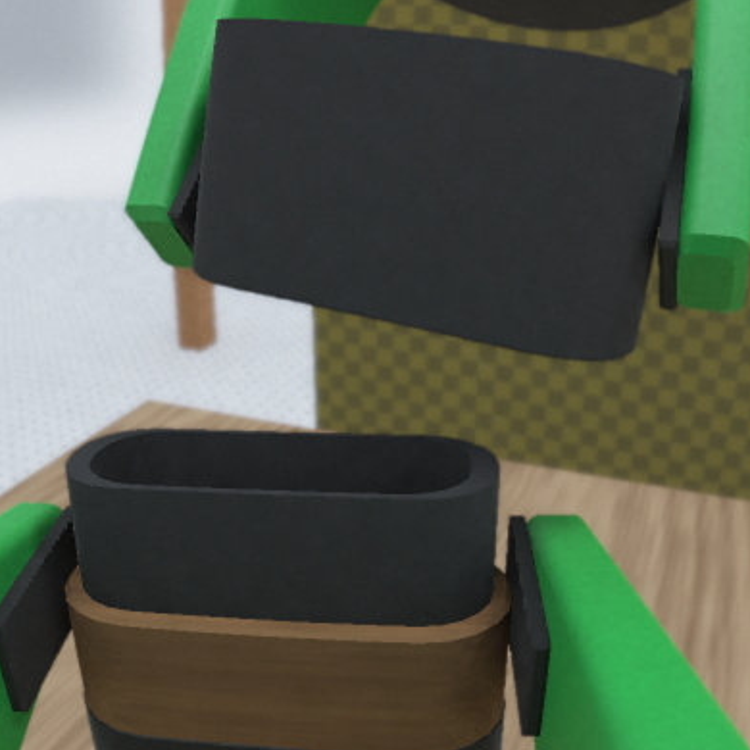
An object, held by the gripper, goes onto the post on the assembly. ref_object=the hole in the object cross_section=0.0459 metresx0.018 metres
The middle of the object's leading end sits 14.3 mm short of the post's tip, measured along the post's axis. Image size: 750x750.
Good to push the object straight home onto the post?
No. Tilt the object's back end 7° left, pivoting on its leading end. Twist it 18° counterclockwise, as seen from its back end. Move the object 14 mm left and 9 mm toward the camera. Then slide it straight on.

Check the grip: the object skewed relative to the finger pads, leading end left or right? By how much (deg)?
left, 7°

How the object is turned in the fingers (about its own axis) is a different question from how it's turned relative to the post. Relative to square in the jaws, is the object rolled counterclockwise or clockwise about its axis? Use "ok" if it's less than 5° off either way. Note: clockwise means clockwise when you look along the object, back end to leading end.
ok
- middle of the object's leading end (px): [405, 301]
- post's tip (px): [277, 460]
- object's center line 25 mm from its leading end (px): [438, 66]
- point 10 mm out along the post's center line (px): [273, 365]
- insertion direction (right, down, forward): [-0.01, 0.95, 0.33]
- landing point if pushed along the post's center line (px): [404, 428]
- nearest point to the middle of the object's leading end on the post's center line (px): [272, 322]
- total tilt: 7°
